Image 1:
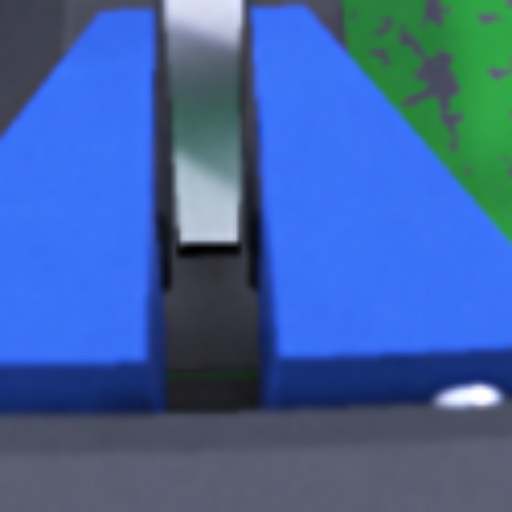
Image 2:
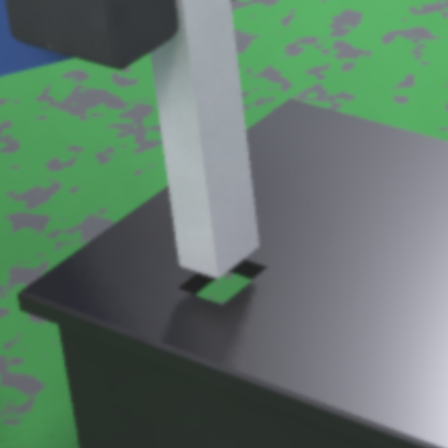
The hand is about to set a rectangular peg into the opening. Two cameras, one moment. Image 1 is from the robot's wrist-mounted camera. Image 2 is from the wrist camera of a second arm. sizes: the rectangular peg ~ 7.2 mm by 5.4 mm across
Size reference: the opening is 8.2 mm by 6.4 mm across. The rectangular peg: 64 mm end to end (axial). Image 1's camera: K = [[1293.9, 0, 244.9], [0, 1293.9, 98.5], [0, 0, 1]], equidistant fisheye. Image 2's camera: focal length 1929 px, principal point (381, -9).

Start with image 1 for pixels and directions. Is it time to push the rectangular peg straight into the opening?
Yes. It's lined up and straight, so push it straight in.
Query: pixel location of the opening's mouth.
(208, 234)
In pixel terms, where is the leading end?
(208, 223)
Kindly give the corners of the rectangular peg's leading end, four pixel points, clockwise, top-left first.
(179, 205), (236, 204), (238, 241), (180, 242)
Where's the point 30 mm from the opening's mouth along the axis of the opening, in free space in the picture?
(204, 96)
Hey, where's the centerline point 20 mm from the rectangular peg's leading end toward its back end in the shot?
(206, 133)
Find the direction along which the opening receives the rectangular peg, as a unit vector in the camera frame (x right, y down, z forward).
[-0.01, 0.59, 0.81]
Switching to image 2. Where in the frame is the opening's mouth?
(223, 277)
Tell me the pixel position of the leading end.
(219, 255)
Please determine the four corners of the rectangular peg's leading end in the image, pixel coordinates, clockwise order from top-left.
(179, 265), (221, 233), (259, 246), (218, 278)
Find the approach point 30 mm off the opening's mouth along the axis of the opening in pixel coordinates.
(191, 34)
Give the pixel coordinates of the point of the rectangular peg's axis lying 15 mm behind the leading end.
(204, 136)
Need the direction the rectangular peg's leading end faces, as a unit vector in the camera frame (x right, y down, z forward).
[0.07, 0.90, 0.42]
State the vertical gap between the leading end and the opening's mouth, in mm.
2.9
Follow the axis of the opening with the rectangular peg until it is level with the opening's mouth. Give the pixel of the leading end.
(222, 277)
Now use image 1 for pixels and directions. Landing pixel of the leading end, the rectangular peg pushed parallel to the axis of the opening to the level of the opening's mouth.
(209, 234)
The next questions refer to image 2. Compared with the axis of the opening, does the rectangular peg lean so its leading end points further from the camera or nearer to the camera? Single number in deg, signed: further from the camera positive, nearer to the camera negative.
0.0
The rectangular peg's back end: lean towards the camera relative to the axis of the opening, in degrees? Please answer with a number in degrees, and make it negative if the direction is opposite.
0.0
